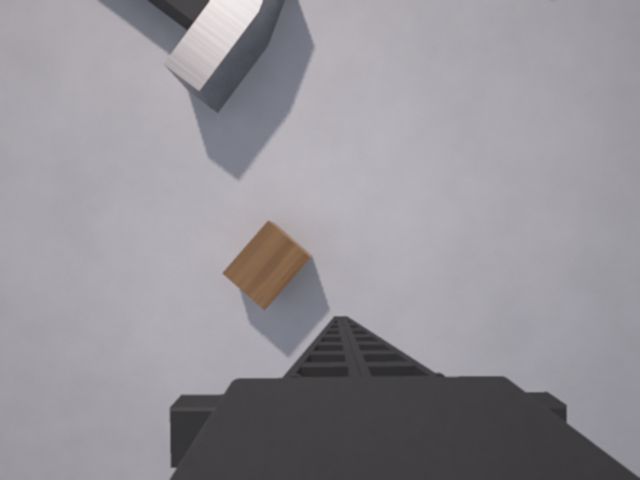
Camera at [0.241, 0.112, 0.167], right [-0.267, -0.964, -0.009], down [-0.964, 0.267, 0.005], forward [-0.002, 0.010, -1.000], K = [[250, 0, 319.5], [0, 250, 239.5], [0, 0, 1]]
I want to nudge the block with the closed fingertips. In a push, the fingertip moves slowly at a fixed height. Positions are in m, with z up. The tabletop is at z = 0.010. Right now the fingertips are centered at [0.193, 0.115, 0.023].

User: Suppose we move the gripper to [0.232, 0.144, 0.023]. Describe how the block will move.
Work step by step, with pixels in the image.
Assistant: The push goes from [340, 320] to [273, 267].
In the image, it goes mostly left.
The center of mass is at [269, 263].
The push's line passes through the center of mass.
Pushing left, through the center of mass, slides it with almost no turn.
Answer: It slides along with almost no turn.

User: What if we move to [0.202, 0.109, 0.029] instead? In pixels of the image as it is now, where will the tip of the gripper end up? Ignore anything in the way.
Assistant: [347, 305]

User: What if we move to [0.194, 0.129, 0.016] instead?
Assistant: [317, 321]

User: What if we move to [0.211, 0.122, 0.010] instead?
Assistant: [320, 289]
